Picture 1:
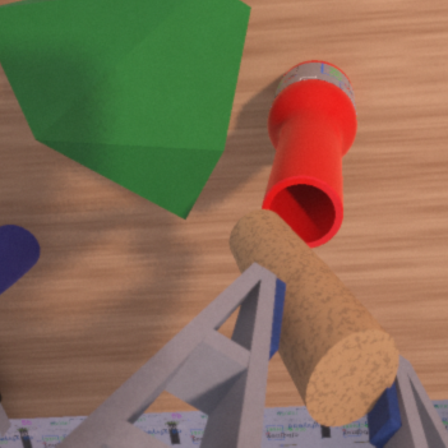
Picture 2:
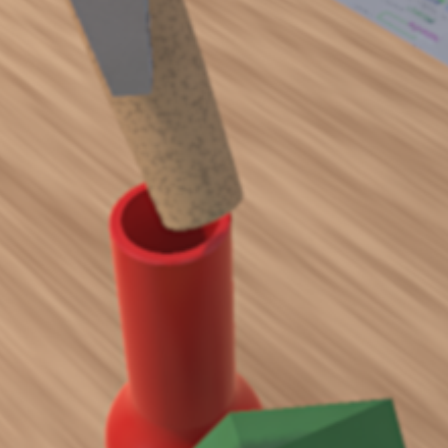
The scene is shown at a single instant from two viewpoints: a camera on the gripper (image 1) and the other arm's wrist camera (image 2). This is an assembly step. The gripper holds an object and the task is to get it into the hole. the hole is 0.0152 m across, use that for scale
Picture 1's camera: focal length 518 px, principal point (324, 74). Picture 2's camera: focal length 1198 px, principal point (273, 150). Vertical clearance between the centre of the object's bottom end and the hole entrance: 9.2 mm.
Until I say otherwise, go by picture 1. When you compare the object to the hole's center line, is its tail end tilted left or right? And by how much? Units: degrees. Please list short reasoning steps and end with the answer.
Tip at (257, 236)
30 mm back along its center line: (320, 328)
If it were straight, that would be at (229, 346)
The difference has a component of 86.4 px right
At about 6.37 px/mm, that's 86.4 / 6.37 = 13.6 mm
Its tail end leans asin(13.6 / 30) = 27° that way, so its tip points left
Answer: right, 27°
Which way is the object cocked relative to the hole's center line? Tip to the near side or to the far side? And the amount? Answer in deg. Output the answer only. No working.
far side, 7°
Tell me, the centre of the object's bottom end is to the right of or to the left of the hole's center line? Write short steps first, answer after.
Tip at (257, 236), hole at (302, 214)
Gap along the axis ≈ 9.2 mm
Pushed straight in, it lands at (262, 213)
Its miss has a component of 38.9 px left
Scale that way ≈ 4.41 px/mm
Offset = 38.9 / 4.41 = 8.8 mm
Answer: left
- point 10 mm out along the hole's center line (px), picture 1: (299, 239)
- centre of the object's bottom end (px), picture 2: (203, 207)
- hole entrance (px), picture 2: (170, 217)
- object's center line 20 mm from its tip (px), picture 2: (155, 80)
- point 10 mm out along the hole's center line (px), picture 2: (166, 169)
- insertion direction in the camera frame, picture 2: [-0.01, 0.74, 0.68]
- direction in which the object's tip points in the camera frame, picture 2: [0.31, 0.89, 0.35]
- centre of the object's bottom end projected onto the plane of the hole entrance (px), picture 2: (205, 251)
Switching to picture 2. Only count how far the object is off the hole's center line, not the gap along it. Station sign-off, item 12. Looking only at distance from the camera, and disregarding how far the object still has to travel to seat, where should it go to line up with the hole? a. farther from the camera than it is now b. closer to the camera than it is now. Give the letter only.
a
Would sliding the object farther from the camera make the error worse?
No
